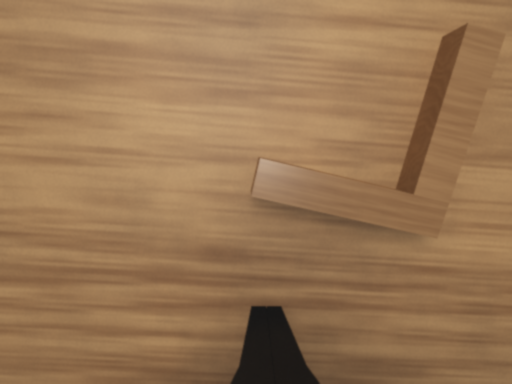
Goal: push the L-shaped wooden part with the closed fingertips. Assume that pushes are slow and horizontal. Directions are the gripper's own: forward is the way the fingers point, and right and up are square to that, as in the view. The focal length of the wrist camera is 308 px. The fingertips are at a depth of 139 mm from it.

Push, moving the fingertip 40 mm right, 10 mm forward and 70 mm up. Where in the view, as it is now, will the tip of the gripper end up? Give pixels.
(365, 157)

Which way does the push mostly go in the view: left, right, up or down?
up

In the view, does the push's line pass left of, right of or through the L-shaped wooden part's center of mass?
Left of it

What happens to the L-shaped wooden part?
It slides, and turns clockwise by about 10° (seen from above).
